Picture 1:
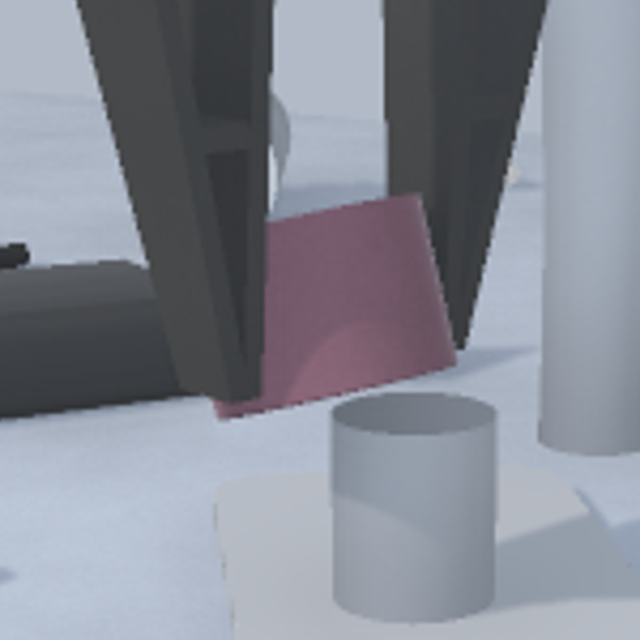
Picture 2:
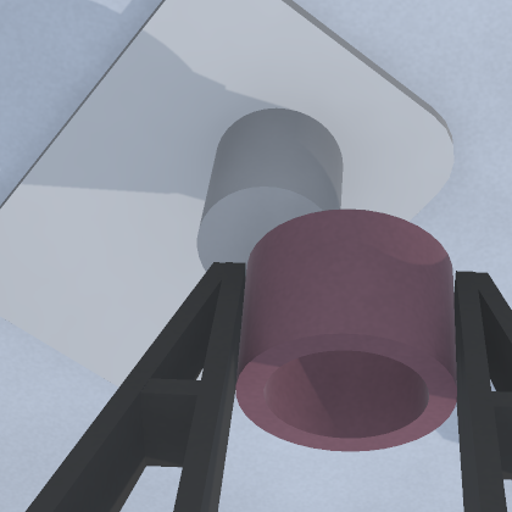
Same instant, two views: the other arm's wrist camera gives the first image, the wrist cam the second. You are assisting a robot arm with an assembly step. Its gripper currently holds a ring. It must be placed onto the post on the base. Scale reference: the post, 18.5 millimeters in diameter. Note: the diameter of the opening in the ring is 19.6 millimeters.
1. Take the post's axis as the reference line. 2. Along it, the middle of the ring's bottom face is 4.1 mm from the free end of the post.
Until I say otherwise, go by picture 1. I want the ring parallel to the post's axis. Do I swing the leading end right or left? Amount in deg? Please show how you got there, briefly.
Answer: Leading end at [338, 392]
10 mm back along its center line: [316, 300]
If it were straight, that would be at [337, 300]
The difference has a component of 21.3 px left
At about 9.51 px/mm, that's 21.3 / 9.51 = 2.2 mm
Its tail end leans asin(2.2 / 10) = 13° that way, so its leading end points right
Final answer: left, 13°
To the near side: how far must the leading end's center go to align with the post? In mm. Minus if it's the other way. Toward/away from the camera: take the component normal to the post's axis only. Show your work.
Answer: Picture 1: leading end at [338, 392], post at [414, 412]
Picture 2: leading end at [349, 273], post at [267, 247]
Let g be the gap along the axis, d the offset away from picture 1's camera, and s the offset to the right in picture 1
s ≈ -8.2 mm
In picture 1 it looks 2.1 mm out along the axis: 0.97 g + 0.26 d + 0.01 s = 2.1
In picture 2 it looks 10.8 mm across the axis (right is positive): -0.62 d - 0.79 s = 10.8
Solving: g = 4.1 mm, d = -7.0 mm
Final answer: -7.0
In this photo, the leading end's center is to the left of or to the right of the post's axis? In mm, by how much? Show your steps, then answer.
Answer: Leading end at [338, 392], post at [414, 412]
Gap along the axis ≈ 4.1 mm
Pushed straight on, it lands at [338, 430]
Its miss has a component of 75.6 px left
Scale that way ≈ 9.21 px/mm
Offset = 75.6 / 9.21 = 8.2 mm
Final answer: left, 8.2 mm
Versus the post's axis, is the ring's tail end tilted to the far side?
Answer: yes
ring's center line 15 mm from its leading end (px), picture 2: [347, 373]
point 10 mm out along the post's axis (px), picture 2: [261, 292]
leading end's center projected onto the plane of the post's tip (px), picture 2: [350, 255]
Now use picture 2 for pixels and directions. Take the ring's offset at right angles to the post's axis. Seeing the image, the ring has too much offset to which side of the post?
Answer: The right
